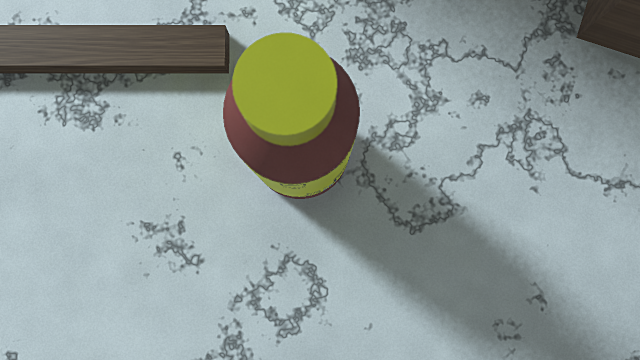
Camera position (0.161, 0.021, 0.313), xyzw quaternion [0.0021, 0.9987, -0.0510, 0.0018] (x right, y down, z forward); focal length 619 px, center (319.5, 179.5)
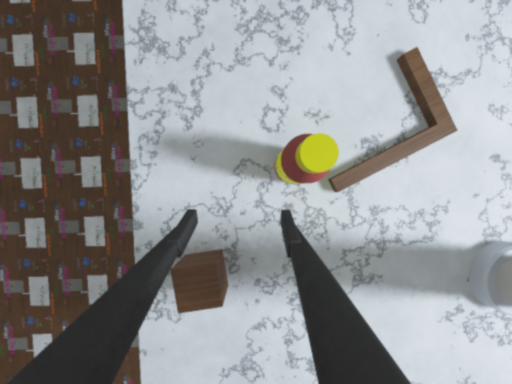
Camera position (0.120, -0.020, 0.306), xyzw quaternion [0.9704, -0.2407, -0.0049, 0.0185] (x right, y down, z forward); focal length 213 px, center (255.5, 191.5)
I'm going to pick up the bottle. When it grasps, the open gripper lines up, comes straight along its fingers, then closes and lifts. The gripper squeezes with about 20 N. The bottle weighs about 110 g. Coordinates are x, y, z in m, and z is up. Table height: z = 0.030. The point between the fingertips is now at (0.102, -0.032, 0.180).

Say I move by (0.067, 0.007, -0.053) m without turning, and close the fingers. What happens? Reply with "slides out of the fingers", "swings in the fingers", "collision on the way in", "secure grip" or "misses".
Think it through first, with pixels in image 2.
Open fingertips: (281, 161) and (340, 161)
Their height above the table: 0.098 m
Way in: clear.
The fingers overlap it by 0.025 m from their tips.
Width at the pads: 0.029 m
Once gripped, the pads press on it about 30° from head-on.
Weight: about 110 g
Center of mass: (300, 162)
The pads can hold that.
Answer: secure grip

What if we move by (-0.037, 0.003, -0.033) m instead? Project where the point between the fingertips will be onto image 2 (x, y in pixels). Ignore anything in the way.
(198, 229)

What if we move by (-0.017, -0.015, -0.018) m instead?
(229, 243)
